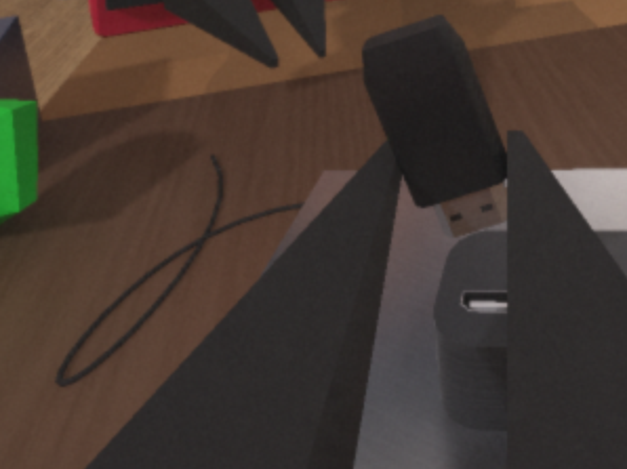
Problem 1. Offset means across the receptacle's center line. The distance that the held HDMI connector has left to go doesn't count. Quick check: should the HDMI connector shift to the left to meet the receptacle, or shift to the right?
It should shift to the right.
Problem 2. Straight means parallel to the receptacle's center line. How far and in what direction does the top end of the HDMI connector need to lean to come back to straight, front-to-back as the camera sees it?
2.3° toward the camera
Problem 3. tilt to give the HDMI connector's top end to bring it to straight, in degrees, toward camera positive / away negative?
+2.3°
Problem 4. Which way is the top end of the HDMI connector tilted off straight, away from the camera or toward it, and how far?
Away from the camera, 2.3 degrees
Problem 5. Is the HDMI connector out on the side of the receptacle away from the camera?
No
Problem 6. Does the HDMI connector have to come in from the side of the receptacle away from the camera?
No
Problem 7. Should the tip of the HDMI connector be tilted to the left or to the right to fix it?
The tip should be tilted to the left.
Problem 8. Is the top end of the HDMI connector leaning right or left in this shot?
Left.
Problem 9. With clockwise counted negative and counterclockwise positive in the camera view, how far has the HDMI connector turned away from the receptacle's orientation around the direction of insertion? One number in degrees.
+5.8°
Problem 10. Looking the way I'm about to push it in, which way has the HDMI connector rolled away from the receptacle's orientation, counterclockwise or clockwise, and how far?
Counterclockwise, 5.8°.
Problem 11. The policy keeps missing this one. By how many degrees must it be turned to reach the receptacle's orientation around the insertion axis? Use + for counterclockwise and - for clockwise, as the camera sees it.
-5.8°
